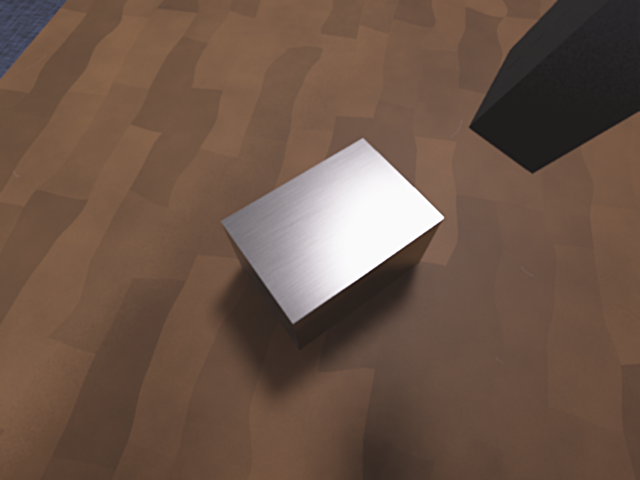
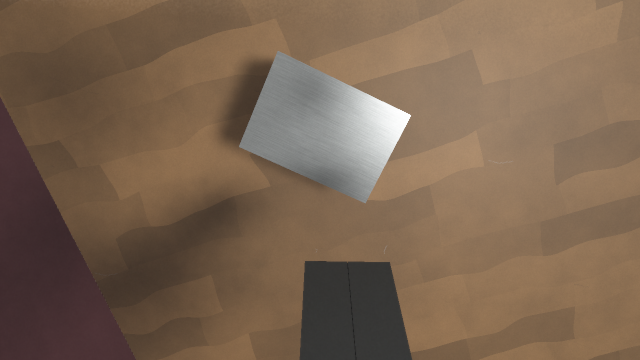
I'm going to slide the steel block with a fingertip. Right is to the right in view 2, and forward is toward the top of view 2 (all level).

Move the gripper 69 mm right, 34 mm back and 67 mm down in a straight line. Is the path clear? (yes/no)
yes
